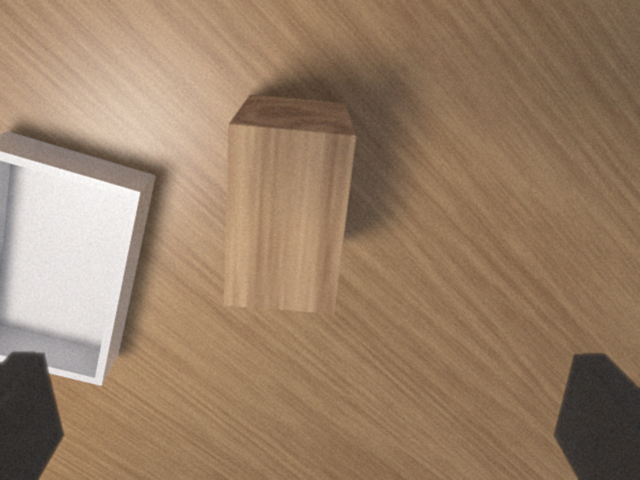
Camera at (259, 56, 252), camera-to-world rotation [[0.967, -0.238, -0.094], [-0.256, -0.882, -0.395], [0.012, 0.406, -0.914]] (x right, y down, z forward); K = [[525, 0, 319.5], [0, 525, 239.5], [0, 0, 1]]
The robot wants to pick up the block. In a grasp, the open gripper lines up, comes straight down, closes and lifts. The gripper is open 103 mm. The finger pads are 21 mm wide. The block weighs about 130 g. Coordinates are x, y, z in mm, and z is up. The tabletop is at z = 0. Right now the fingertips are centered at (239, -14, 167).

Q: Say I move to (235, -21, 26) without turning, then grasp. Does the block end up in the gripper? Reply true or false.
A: true

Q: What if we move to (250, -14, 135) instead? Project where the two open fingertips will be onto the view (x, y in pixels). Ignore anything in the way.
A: (150, 301) and (550, 303)

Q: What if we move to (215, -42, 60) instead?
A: (147, 285) and (396, 286)

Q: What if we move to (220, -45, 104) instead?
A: (128, 351) and (431, 352)

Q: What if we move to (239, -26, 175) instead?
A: (65, 470) and (584, 470)
